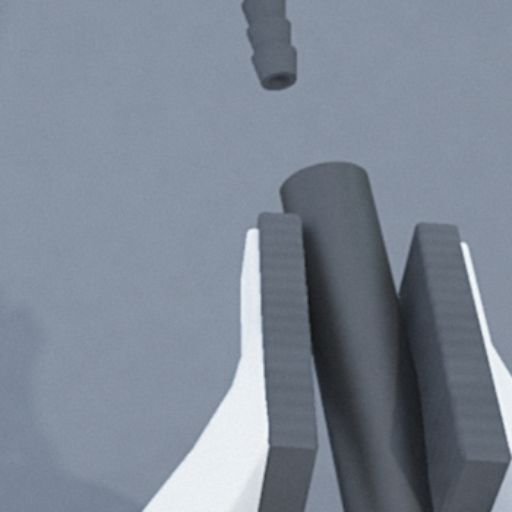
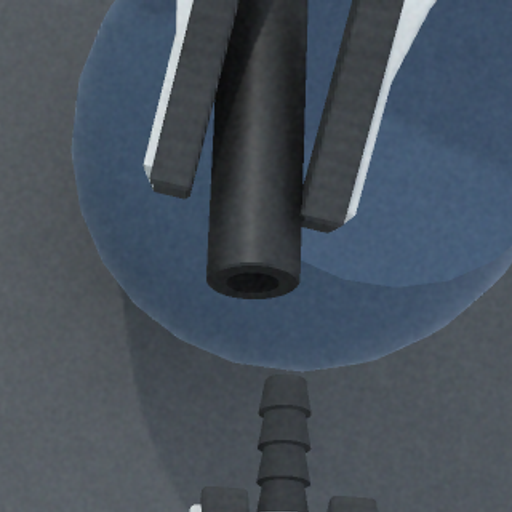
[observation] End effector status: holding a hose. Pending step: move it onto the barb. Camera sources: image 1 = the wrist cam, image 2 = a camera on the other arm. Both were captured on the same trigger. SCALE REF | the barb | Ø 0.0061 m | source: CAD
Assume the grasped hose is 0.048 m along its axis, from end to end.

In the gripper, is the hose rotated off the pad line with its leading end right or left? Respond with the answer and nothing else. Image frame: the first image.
Left

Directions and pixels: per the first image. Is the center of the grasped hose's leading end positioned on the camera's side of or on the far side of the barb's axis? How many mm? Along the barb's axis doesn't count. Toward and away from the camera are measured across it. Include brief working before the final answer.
The first image: leading end at (323, 183), barb at (279, 81)
The second image: leading end at (252, 283), barb at (285, 381)
Let g be the gap along the axis, d the offset away from the first image's camera, and s the offset to the right in the first image
s ≈ 3.0 mm
In the first image it looks 13.8 mm out along the axis: 0.87 g + 0.5 d - 0.01 s = 13.8
In the second image it looks 12.0 mm out along the axis: 0.93 g - 0.33 d + 0.14 s = 12.0
Solving: g = 13.8 mm, d = 3.7 mm
Answer: 3.7 mm to the far side

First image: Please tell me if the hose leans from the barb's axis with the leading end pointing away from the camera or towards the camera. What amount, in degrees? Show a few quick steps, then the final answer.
Leading end at (323, 183)
30 mm back along its center line: (373, 408)
If it were straight, that would be at (371, 412)
The difference has a component of 3.0 px towards the camera
At about 2.01 px/mm, that's 3.0 / 2.01 = 1.5 mm
Its rear end leans asin(1.5 / 30) = 3° that way, so its leading end points away from the camera
Answer: 3° away

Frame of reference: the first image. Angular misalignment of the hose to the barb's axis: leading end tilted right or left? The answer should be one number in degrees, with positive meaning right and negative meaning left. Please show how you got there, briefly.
Leading end at (323, 183)
30 mm back along its center line: (373, 408)
If it were straight, that would be at (371, 412)
The difference has a component of 3.0 px right
At about 8.74 px/mm, that's 3.0 / 8.74 = 0.3 mm
Its rear end leans asin(0.3 / 30) = 1° that way, so its leading end points left
Answer: -1
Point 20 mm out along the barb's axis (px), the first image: (306, 220)
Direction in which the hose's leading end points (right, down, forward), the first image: [-0.11, -0.87, 0.48]
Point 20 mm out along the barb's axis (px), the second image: (288, 227)
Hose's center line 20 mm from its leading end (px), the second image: (258, 136)
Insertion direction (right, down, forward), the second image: [-0.08, 0.95, -0.30]
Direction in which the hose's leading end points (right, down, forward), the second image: [-0.08, 0.96, -0.25]
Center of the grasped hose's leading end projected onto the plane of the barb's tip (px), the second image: (249, 388)
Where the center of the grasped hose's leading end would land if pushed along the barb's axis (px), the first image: (304, 91)
